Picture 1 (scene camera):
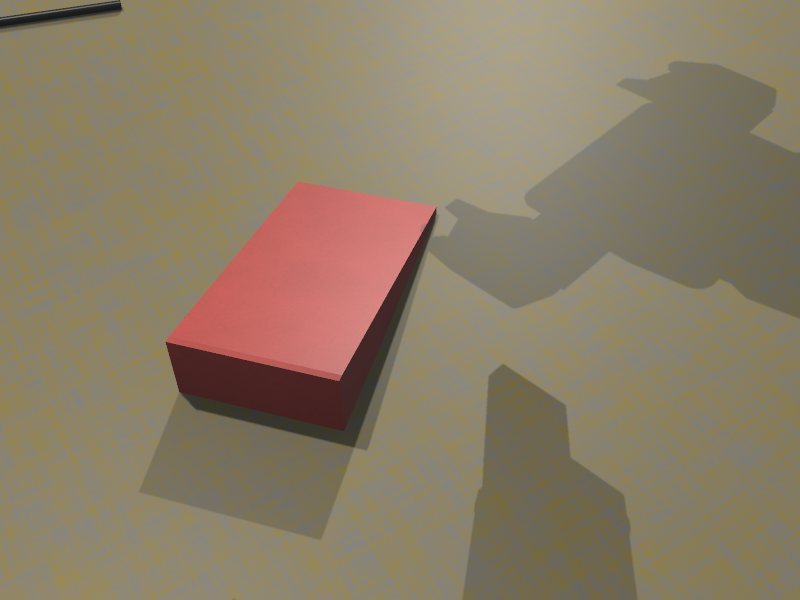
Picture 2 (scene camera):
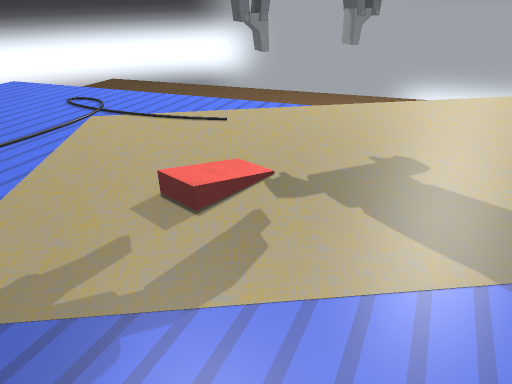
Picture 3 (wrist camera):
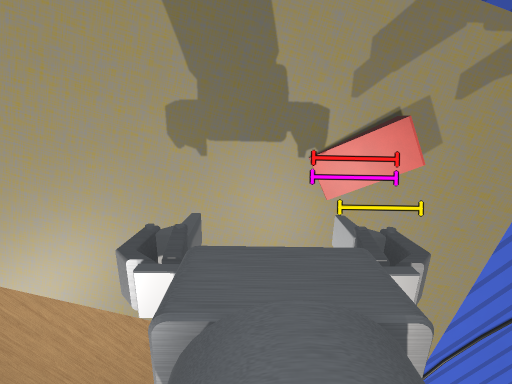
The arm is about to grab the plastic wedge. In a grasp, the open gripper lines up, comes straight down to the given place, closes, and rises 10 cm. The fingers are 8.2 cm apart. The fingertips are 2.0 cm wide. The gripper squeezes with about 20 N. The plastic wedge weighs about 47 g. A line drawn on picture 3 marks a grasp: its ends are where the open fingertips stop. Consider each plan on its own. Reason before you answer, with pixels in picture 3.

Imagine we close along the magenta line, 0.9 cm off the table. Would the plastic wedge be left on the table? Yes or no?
Open fingertips: (312, 176) and (396, 178)
Way in: a finger hits the plastic wedge at (409, 170).
Answer: Yes

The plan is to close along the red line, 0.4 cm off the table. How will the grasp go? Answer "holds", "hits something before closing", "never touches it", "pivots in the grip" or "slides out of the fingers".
Open fingertips: (313, 157) and (397, 159)
Way in: a finger hits the plastic wedge at (415, 151).
Answer: hits something before closing
